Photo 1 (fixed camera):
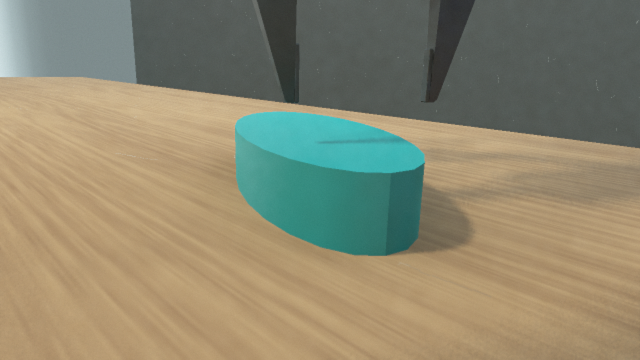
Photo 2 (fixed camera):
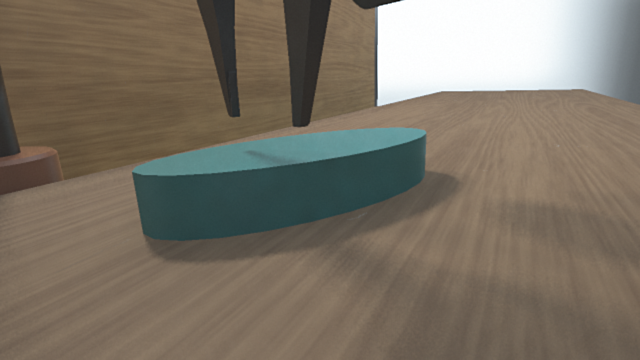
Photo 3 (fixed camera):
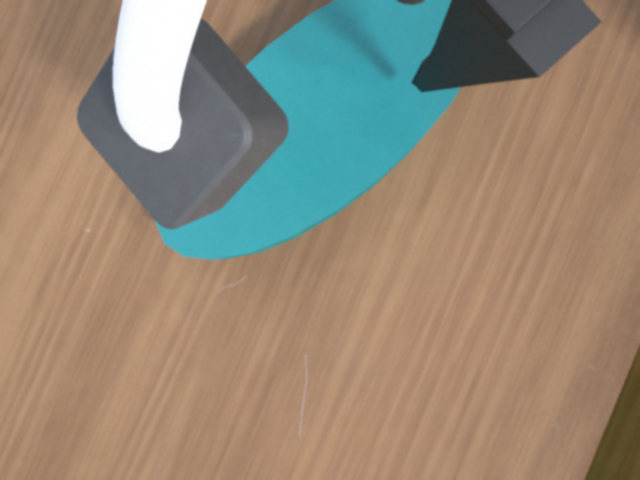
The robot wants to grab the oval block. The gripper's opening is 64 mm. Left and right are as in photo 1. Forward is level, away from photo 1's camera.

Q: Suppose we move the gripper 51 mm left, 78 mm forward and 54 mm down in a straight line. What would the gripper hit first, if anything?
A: The oval block
